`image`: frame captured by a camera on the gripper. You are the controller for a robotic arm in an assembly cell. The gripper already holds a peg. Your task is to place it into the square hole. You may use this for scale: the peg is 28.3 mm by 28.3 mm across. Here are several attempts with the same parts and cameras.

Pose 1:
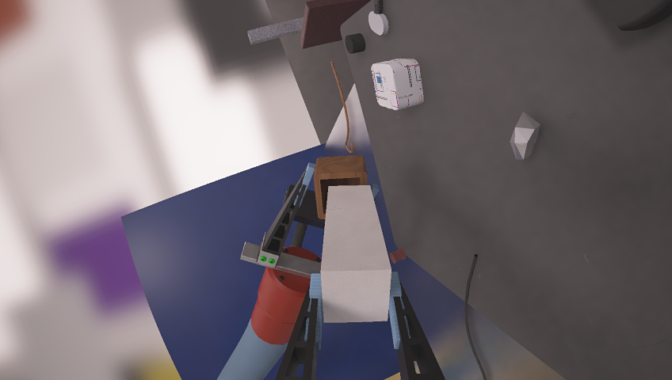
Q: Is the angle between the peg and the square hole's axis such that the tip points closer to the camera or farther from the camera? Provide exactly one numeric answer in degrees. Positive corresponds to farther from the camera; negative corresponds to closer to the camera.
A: 8
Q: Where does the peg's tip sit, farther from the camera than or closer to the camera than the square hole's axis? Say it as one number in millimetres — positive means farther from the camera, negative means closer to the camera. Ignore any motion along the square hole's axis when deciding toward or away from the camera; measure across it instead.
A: 2
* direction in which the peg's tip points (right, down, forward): [0.00, -0.34, 0.94]

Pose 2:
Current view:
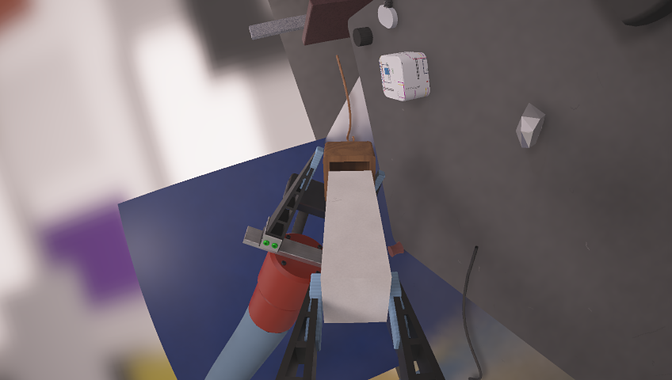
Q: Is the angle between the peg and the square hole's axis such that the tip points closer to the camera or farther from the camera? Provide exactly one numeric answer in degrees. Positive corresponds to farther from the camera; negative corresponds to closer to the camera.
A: 0
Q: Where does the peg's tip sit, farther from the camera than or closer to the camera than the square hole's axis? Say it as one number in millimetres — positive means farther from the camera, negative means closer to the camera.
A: 0
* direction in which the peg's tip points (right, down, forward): [0.01, -0.47, 0.88]

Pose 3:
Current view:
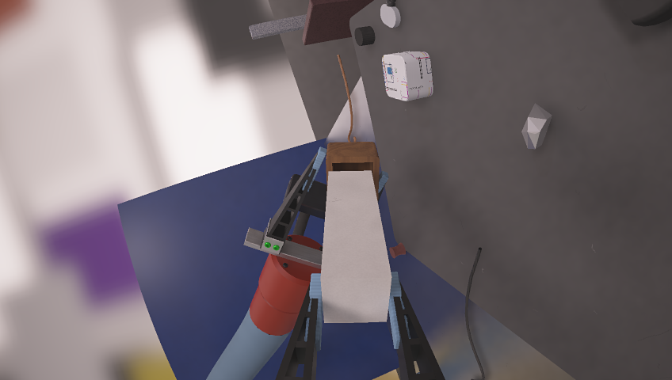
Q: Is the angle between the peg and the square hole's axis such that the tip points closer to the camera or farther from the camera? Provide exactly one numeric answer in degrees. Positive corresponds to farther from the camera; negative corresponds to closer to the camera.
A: 0
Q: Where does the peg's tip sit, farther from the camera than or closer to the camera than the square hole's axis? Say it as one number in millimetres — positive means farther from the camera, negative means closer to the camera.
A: 1
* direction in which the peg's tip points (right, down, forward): [0.01, -0.47, 0.88]

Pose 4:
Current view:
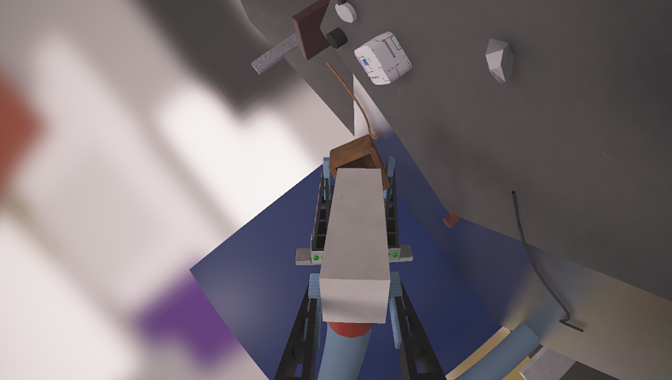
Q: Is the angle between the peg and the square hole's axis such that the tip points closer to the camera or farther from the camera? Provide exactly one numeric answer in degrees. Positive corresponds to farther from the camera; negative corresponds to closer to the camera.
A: -1
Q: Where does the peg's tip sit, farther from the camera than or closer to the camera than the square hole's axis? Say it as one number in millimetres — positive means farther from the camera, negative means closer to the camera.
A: -5
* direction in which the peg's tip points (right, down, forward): [0.07, -0.49, 0.87]

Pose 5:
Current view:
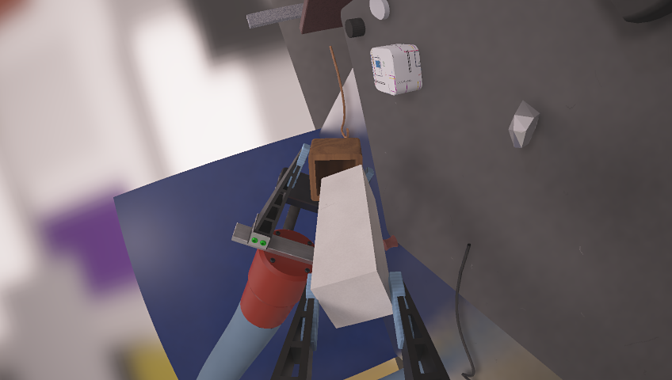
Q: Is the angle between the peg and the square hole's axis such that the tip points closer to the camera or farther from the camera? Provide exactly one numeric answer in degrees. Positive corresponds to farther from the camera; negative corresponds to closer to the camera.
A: 2
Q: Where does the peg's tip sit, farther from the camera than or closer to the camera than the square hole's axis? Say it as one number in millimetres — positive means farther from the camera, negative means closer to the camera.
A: 3
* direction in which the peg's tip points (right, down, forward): [0.00, -0.47, 0.88]

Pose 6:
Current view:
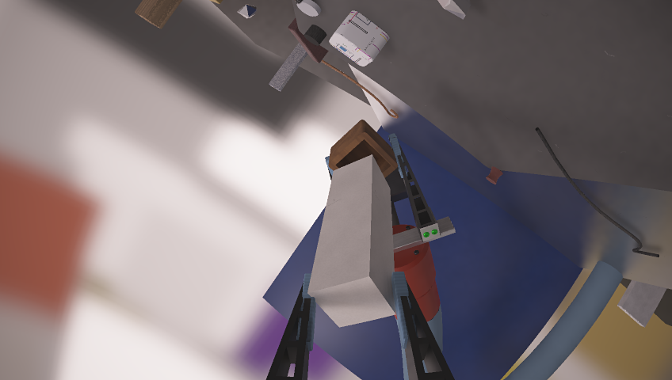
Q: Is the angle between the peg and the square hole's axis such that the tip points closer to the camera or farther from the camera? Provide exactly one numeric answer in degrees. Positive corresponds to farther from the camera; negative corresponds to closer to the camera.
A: -4
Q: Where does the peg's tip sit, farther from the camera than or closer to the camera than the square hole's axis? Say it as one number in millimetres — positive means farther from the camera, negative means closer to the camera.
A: 1
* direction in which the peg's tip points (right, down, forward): [0.10, -0.55, 0.83]

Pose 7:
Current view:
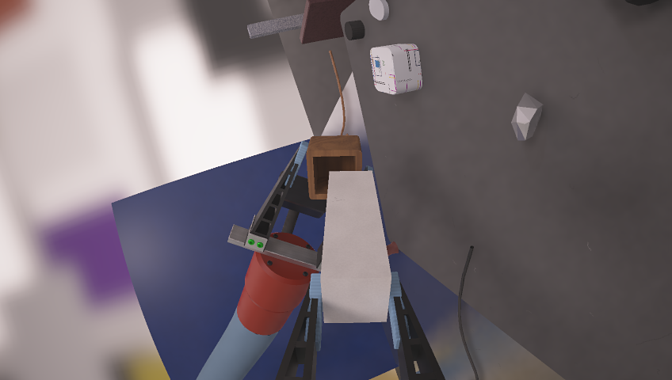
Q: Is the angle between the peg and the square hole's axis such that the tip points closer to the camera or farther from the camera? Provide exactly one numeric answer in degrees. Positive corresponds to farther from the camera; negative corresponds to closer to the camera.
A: 0
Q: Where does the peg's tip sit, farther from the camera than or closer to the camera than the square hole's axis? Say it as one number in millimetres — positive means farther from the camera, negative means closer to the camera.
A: 8
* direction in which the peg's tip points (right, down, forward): [0.01, -0.47, 0.88]

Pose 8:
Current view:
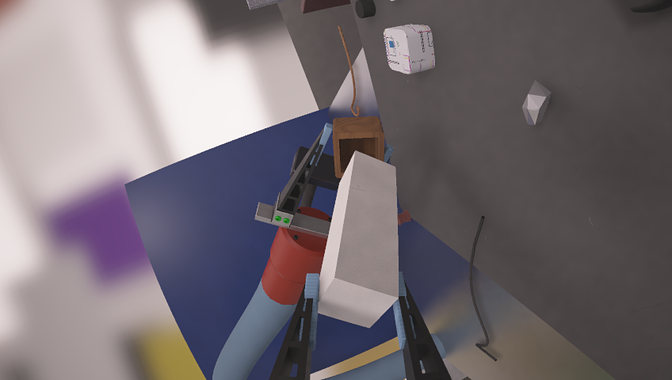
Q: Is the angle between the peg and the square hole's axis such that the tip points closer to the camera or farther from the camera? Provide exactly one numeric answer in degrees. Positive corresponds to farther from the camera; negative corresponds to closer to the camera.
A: -1
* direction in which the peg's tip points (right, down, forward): [0.12, -0.58, 0.80]
